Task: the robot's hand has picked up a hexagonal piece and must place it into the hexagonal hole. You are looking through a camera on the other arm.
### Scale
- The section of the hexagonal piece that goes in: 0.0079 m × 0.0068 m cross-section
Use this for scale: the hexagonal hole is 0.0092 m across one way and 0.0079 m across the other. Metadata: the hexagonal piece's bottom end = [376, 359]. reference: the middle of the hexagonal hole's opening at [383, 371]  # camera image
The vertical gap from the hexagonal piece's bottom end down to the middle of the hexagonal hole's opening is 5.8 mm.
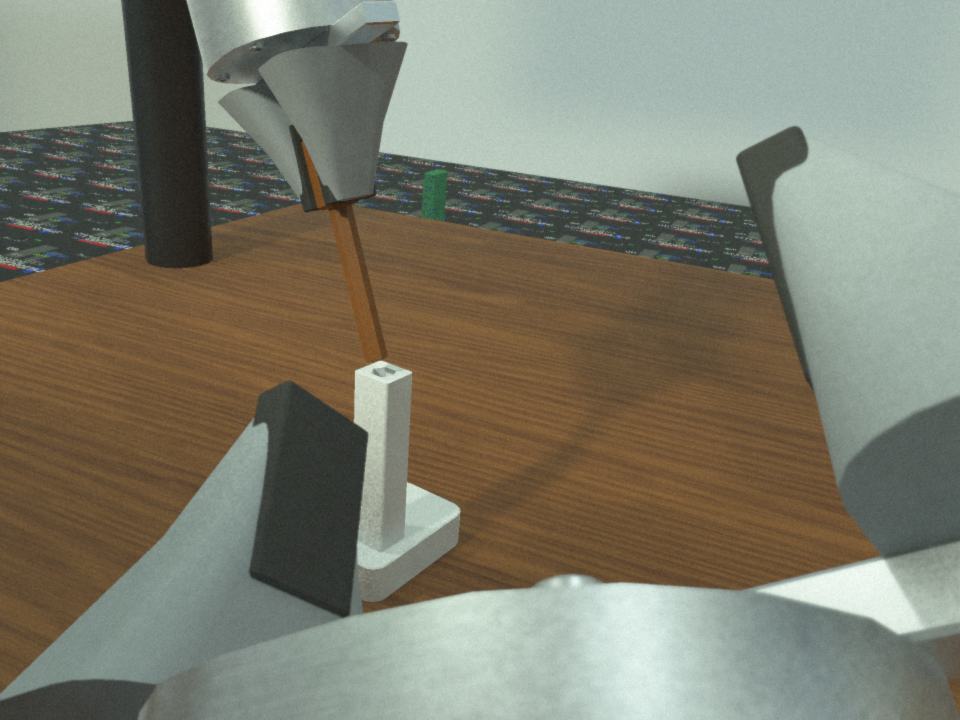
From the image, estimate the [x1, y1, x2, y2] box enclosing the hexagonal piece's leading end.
[366, 356, 387, 362]

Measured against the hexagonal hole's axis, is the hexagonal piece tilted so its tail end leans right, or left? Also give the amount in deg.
left, 15°

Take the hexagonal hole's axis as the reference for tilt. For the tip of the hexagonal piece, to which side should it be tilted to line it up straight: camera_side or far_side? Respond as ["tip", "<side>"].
["tip", "far_side"]

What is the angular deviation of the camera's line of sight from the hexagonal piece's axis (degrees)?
82°

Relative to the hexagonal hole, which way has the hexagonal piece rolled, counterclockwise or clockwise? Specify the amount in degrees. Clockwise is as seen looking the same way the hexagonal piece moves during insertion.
clockwise, 19°

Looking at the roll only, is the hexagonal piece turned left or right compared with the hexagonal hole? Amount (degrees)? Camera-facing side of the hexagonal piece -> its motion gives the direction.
left, 19°

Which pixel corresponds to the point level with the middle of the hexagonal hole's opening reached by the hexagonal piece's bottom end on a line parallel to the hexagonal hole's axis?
[376, 374]

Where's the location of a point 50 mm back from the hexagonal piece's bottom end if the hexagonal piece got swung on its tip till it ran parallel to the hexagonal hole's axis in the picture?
[381, 215]
